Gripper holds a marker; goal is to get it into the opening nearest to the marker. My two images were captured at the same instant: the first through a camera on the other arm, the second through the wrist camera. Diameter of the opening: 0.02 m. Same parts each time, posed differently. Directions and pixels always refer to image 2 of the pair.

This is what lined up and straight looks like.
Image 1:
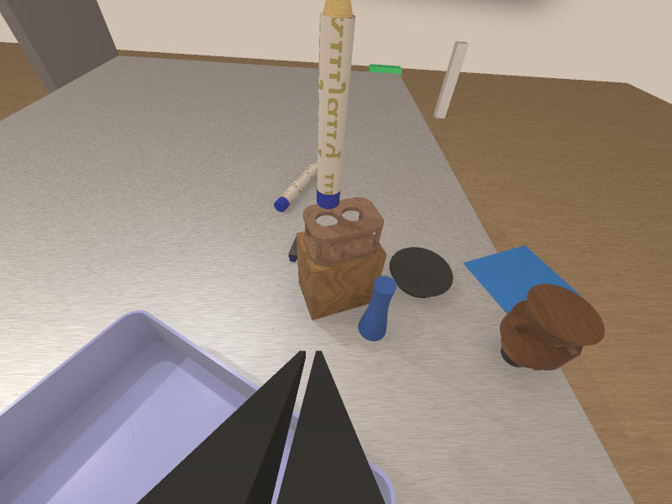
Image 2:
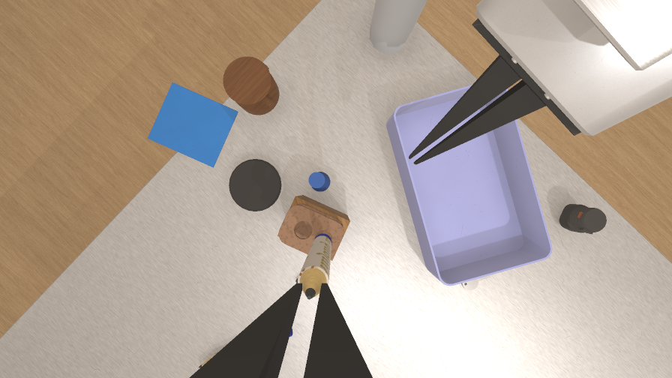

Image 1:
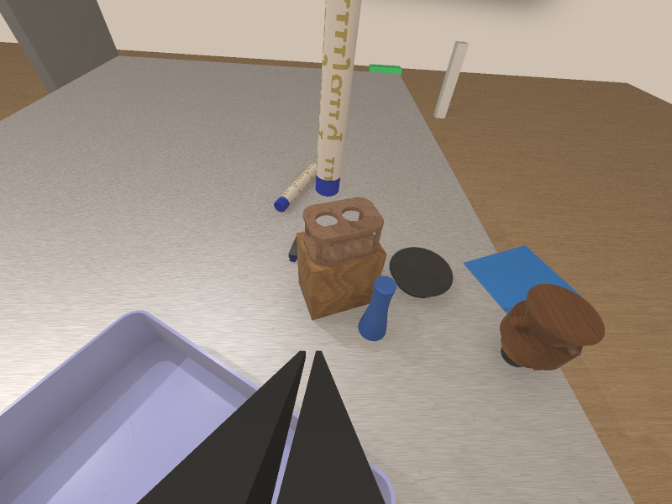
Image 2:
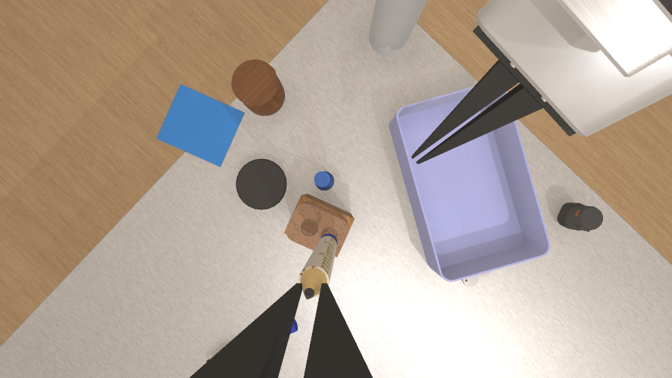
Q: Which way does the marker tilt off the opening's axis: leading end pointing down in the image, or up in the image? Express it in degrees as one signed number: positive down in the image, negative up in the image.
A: 0
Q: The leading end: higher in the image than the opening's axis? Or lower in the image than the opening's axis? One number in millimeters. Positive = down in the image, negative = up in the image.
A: 1.7
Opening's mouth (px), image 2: [329, 236]
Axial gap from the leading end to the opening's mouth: 28.3 mm
